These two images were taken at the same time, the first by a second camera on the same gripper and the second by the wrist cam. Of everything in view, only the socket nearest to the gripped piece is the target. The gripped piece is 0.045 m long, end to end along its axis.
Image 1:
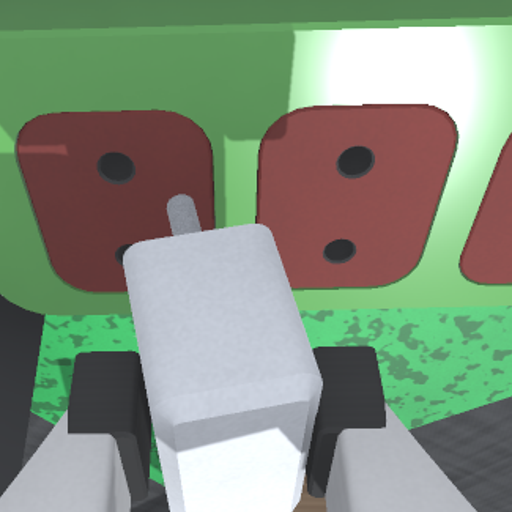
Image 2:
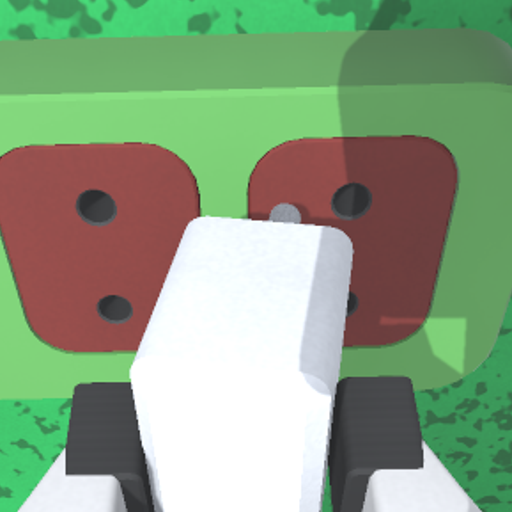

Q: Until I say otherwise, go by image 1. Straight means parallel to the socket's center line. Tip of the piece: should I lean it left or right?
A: Right.
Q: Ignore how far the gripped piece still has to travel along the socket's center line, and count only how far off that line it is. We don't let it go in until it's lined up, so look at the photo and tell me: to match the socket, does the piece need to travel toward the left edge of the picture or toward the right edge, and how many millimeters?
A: Toward the left edge, 10.3 mm
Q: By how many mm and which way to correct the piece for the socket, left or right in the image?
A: 10.3 mm left
